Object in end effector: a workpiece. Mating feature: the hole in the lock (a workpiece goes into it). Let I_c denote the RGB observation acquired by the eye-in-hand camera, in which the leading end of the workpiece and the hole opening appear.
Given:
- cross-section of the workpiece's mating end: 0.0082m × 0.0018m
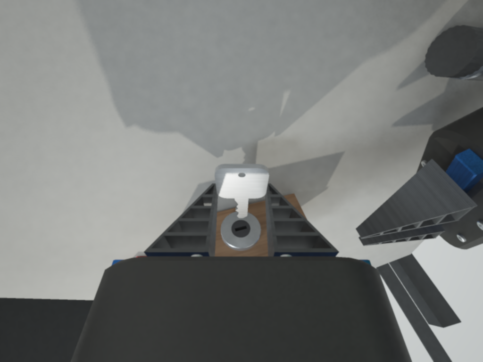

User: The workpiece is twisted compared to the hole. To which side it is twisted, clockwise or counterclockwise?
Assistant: Clockwise
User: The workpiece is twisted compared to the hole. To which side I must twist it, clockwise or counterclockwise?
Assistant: Counterclockwise
